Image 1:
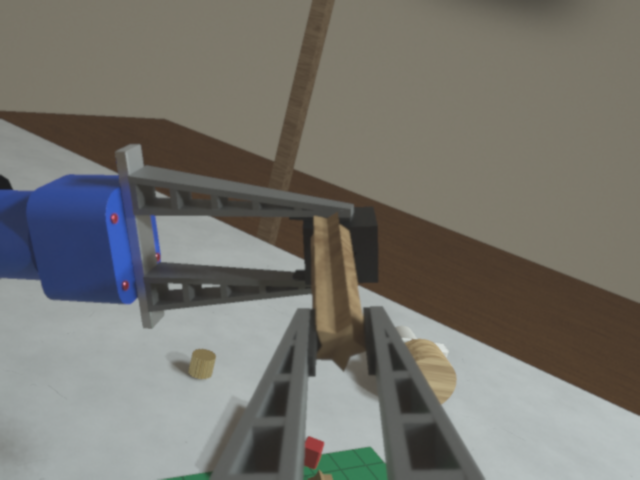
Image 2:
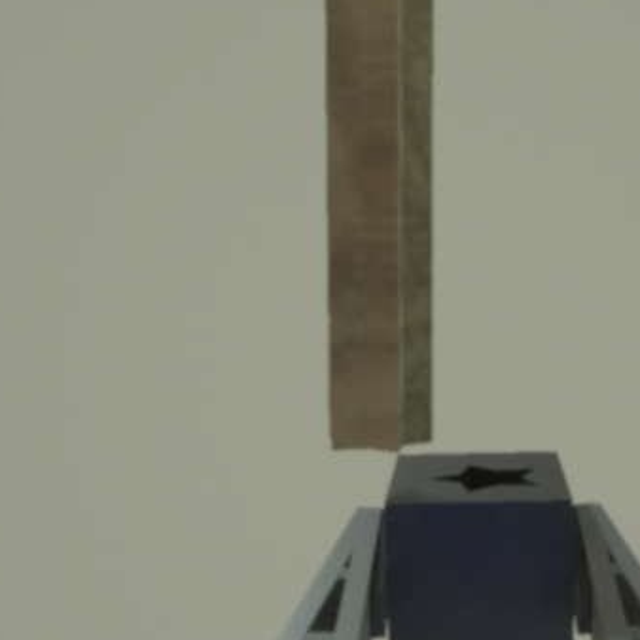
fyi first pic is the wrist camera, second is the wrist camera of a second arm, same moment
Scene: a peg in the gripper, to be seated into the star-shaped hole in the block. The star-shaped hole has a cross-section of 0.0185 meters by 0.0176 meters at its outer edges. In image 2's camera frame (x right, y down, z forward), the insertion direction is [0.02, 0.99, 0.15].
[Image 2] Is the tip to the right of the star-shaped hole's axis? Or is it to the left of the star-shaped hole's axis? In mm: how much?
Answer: left, 17.3 mm

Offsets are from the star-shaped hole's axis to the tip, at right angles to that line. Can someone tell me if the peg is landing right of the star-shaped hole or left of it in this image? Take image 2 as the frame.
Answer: It's landing left of it.

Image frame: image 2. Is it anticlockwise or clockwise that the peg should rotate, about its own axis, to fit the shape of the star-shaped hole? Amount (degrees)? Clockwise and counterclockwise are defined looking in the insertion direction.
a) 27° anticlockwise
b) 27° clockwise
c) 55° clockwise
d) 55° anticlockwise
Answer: a

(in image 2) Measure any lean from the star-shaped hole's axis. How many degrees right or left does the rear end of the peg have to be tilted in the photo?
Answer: 2° left.

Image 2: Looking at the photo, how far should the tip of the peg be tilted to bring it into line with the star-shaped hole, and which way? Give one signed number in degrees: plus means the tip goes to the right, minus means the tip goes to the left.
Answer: 2°

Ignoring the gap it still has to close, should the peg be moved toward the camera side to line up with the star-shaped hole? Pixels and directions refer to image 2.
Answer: No

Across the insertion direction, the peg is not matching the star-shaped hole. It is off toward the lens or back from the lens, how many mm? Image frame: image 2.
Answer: Toward the lens, 2.5 mm.

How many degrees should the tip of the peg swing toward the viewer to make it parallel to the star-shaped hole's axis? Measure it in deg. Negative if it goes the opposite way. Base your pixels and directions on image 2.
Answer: -1

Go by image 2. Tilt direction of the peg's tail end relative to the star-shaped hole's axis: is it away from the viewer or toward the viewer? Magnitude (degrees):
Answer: away, 1°
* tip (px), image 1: (328, 228)
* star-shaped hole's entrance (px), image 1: (336, 259)
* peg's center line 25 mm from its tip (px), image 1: (330, 252)
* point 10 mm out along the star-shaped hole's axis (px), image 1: (337, 268)
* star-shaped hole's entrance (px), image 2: (488, 477)
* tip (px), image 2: (376, 443)
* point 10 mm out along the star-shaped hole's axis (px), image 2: (486, 415)
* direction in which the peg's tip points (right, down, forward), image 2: [0.00, 0.99, 0.13]
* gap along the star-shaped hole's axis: 6.5 mm
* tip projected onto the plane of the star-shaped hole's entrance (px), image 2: (377, 484)
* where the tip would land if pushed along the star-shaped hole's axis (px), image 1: (328, 223)

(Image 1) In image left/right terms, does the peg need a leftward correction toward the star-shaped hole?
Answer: No

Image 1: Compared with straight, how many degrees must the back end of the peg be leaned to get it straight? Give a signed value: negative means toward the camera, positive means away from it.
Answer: -2°
